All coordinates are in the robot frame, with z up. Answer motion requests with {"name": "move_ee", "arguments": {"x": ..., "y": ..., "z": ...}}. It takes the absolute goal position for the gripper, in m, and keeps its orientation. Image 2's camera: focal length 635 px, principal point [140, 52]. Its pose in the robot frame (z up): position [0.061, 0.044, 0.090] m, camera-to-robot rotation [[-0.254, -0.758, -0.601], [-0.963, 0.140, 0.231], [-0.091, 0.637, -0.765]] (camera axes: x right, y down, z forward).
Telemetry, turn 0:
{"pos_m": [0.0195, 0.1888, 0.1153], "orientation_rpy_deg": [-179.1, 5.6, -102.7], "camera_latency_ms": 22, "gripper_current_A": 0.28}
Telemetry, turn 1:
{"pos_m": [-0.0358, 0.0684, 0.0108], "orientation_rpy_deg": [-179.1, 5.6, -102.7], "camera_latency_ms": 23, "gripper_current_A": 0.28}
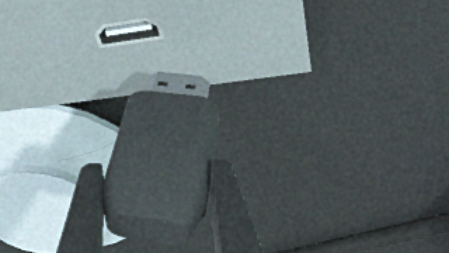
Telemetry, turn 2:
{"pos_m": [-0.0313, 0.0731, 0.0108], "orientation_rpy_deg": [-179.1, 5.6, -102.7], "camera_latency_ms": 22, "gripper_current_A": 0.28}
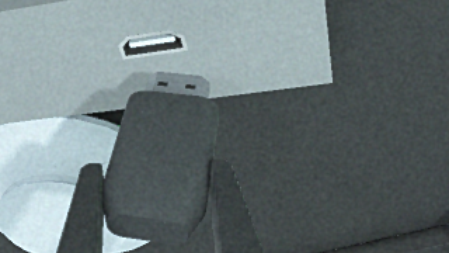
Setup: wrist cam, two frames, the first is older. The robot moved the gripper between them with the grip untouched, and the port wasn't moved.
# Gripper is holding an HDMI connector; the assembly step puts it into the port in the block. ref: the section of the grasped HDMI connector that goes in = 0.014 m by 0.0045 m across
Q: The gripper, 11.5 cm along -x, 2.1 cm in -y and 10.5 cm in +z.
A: {"name": "move_ee", "arguments": {"x": -0.1463, "y": 0.0521, "z": 0.1158}}
